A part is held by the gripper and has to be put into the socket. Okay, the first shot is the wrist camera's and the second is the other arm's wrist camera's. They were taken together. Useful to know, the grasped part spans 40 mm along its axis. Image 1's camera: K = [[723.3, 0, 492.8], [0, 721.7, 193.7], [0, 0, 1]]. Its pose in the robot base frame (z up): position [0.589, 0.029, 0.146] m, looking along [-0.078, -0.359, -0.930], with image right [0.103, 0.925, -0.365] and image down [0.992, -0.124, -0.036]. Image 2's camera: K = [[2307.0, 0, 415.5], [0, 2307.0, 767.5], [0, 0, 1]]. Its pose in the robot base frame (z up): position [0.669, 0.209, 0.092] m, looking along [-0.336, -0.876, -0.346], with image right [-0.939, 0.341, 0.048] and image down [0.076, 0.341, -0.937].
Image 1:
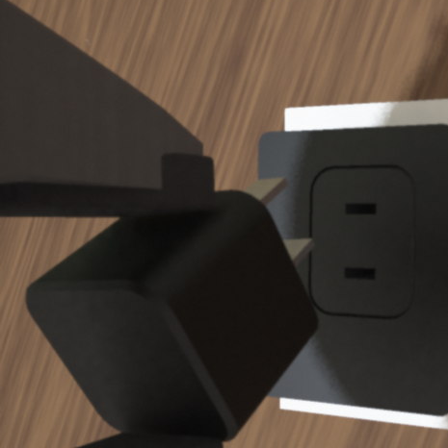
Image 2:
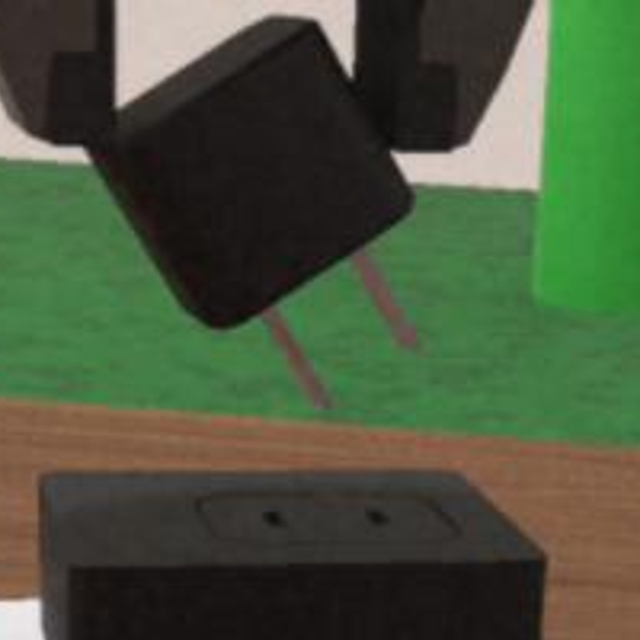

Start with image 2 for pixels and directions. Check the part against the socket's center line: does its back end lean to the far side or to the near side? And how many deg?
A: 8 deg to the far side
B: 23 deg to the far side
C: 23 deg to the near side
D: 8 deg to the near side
D
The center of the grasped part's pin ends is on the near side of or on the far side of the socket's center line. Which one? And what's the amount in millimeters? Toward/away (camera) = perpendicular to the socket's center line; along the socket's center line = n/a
6.2 mm to the far side
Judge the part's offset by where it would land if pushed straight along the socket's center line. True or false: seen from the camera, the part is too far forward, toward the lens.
False
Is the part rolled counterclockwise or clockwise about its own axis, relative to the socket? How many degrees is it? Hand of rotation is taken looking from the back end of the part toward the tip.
4 deg counterclockwise
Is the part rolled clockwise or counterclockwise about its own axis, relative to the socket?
Counterclockwise
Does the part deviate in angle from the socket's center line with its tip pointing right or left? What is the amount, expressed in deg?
32 deg right
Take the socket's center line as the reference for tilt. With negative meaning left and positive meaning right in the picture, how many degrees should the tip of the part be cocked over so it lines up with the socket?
-32°
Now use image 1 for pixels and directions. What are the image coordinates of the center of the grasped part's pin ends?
(287, 212)
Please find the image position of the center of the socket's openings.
(360, 241)
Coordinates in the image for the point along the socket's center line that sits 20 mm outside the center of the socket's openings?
(297, 243)
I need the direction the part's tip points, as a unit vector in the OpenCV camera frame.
[0.31, -0.51, 0.81]
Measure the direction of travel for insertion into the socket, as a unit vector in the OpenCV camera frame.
[0.37, 0.04, 0.93]
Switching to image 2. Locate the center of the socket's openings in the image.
(326, 517)
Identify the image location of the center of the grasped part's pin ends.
(367, 376)
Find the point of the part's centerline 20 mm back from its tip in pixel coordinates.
(282, 231)
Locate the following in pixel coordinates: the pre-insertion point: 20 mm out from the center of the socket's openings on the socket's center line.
(331, 351)
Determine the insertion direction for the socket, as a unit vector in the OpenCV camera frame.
[-0.05, 0.94, 0.35]
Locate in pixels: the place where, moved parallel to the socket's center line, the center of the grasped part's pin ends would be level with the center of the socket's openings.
(361, 506)
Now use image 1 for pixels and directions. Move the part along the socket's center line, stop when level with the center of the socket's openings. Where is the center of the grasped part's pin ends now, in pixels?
(338, 213)
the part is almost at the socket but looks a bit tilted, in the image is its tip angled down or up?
its tip is angled up.
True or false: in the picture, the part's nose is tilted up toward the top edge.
True
